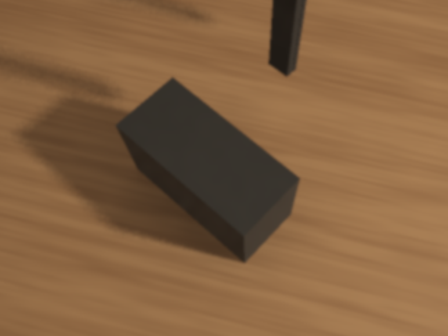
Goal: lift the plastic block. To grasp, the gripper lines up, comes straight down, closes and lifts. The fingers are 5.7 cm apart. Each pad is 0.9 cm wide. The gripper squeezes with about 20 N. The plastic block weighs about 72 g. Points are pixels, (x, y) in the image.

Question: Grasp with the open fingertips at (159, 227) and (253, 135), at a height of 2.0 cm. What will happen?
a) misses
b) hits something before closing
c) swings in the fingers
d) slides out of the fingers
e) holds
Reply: e
